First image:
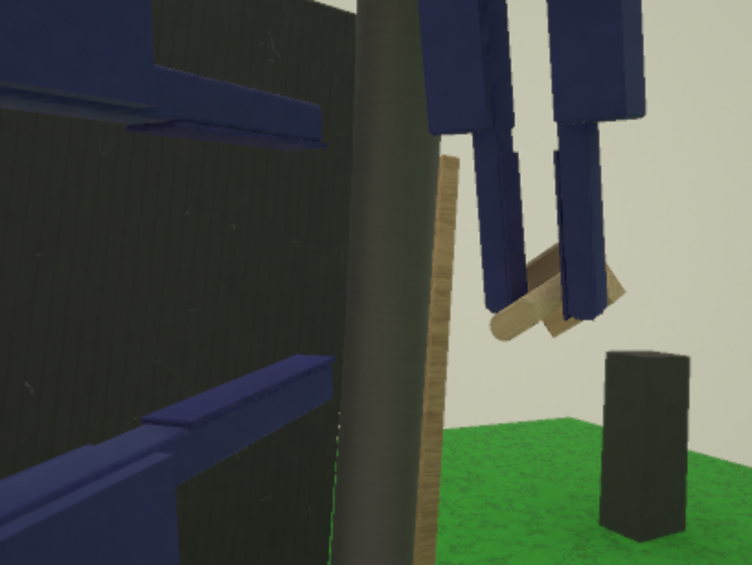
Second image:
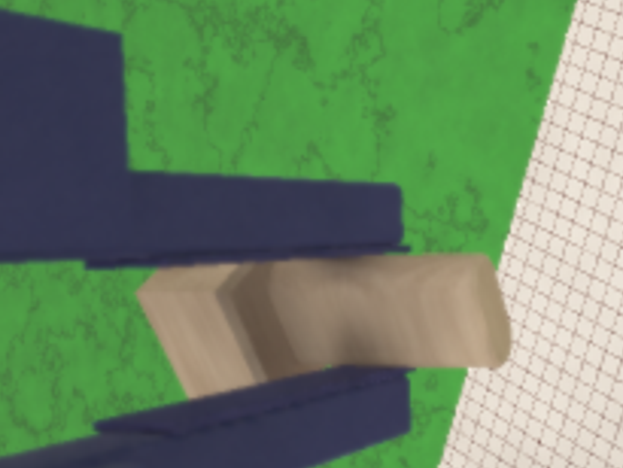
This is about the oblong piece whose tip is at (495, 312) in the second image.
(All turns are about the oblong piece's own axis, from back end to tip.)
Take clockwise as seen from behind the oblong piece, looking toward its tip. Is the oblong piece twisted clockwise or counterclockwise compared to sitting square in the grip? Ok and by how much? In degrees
32.0 degrees clockwise

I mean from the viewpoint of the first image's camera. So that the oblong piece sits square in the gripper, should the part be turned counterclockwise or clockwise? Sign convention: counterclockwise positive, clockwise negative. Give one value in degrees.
-32.0

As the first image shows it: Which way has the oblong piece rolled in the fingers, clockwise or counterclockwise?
Counterclockwise
